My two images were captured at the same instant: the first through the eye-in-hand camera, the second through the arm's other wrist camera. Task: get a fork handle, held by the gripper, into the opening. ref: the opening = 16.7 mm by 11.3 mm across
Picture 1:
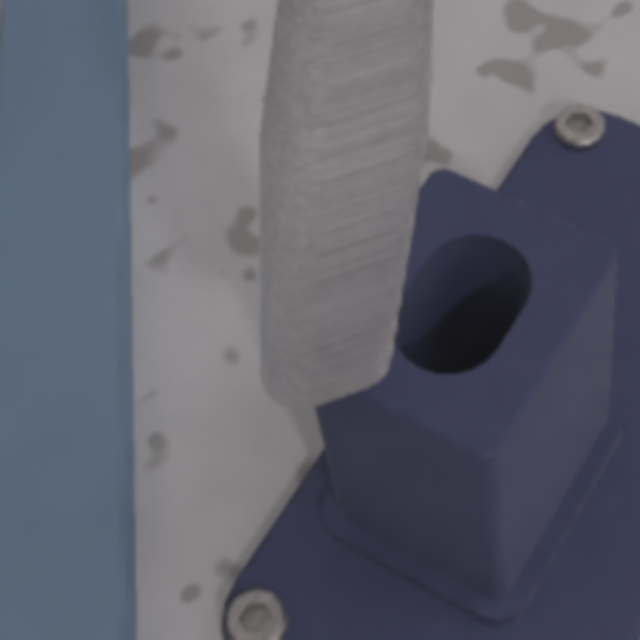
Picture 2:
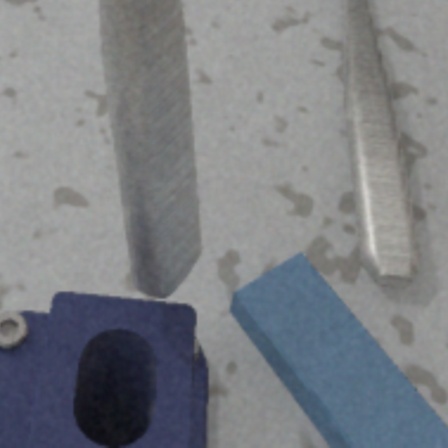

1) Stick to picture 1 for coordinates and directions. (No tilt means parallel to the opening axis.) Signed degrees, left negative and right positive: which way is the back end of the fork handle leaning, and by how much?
+7°

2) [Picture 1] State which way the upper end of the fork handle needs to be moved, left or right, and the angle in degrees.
Left, 7 degrees

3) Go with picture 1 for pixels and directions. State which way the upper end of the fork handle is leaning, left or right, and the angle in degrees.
Right, 7 degrees

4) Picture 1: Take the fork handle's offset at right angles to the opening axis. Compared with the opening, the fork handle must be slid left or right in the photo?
Right

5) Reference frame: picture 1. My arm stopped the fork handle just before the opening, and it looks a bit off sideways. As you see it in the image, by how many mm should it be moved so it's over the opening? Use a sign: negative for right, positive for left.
-14.3 mm

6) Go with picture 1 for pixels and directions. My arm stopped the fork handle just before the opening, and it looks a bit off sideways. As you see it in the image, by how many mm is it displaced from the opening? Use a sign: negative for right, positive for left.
+14.3 mm

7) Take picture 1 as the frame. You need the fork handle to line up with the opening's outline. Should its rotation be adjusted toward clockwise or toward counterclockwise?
It should be adjusted toward counterclockwise.

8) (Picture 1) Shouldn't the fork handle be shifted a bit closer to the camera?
No

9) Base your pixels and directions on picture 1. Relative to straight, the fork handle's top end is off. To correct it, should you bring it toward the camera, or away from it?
away
